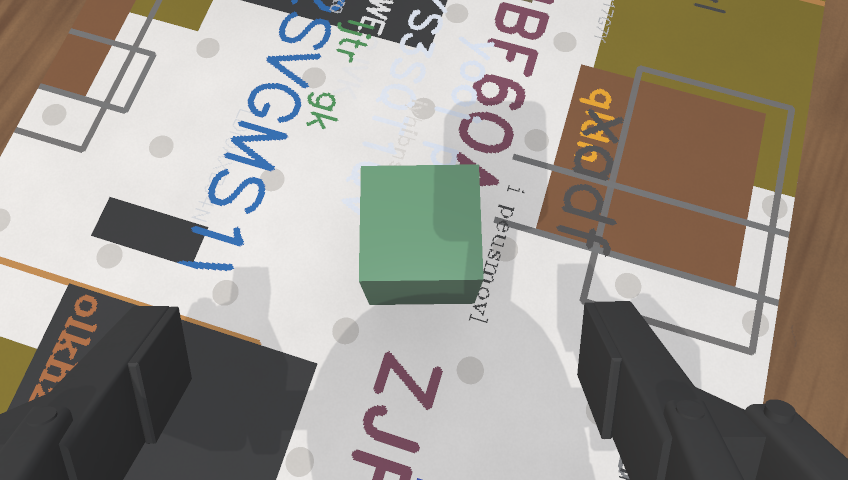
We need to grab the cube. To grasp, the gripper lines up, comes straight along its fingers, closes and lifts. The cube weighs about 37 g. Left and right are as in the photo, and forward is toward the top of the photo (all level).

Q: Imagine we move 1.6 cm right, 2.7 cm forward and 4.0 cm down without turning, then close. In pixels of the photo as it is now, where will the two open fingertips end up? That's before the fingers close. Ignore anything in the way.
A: (294, 274) and (595, 271)

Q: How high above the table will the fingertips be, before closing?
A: 1.3 cm

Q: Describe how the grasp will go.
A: It's held firmly, and lifts cleanly.

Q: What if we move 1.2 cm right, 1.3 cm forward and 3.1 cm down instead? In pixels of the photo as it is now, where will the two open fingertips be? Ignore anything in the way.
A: (269, 313) and (593, 310)

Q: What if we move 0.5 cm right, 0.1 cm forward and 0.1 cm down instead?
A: (208, 338) and (599, 334)

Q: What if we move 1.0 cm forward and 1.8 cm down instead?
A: (214, 316) and (561, 313)

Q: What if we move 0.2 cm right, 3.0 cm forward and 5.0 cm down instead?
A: (256, 269) and (543, 267)
